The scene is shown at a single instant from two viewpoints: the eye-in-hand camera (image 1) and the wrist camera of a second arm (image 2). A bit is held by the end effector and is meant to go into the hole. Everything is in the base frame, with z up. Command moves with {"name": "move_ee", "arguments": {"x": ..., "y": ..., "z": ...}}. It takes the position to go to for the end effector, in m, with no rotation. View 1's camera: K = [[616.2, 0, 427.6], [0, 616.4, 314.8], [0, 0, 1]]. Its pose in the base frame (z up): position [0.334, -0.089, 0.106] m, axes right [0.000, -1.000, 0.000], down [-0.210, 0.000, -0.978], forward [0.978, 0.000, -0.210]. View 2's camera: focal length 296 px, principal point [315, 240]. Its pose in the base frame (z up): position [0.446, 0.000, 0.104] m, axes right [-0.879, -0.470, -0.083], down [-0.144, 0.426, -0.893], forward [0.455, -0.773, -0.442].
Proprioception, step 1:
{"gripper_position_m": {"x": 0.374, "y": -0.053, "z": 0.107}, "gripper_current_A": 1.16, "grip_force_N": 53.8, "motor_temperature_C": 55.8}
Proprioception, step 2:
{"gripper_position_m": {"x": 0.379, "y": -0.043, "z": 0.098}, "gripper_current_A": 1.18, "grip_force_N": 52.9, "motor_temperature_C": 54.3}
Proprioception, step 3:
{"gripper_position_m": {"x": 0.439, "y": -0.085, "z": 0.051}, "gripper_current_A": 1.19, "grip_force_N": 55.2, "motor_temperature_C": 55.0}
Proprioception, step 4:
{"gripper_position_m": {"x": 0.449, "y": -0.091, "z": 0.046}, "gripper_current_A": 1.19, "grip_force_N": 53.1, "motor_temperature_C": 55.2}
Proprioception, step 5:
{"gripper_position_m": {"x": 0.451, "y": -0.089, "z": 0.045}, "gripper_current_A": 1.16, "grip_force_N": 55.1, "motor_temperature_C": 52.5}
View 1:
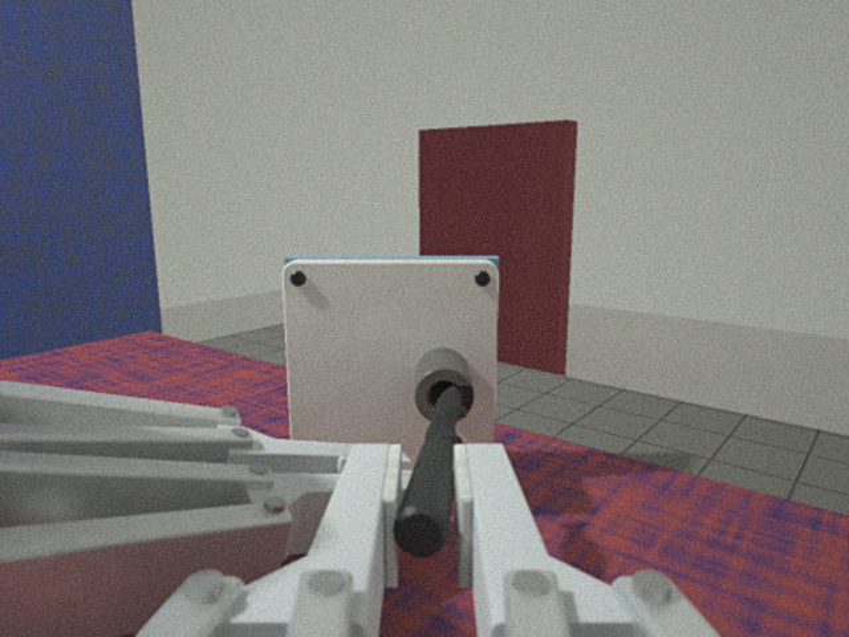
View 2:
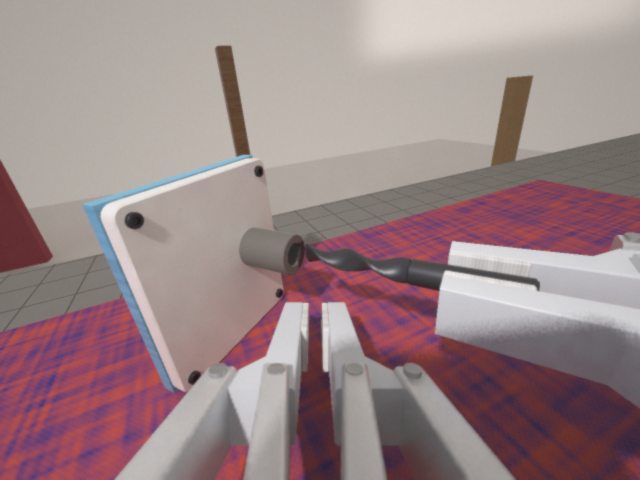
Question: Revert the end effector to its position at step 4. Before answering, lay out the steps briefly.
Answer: Now at {"x": 0.451, "y": -0.089, "z": 0.045}
Move by {"x": -0.002, "y": -0.002, "z": 0.001}
x: 0.451 - 0.002 = 0.449
y: -0.089 - 0.002 = -0.091
z: 0.045 + 0.001 = 0.046
Final answer: {"name": "move_ee", "arguments": {"x": 0.449, "y": -0.091, "z": 0.046}}
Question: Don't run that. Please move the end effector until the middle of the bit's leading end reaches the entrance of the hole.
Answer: {"name": "move_ee", "arguments": {"x": 0.457, "y": -0.086, "z": 0.044}}
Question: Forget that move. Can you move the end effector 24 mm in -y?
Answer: {"name": "move_ee", "arguments": {"x": 0.451, "y": -0.113, "z": 0.045}}
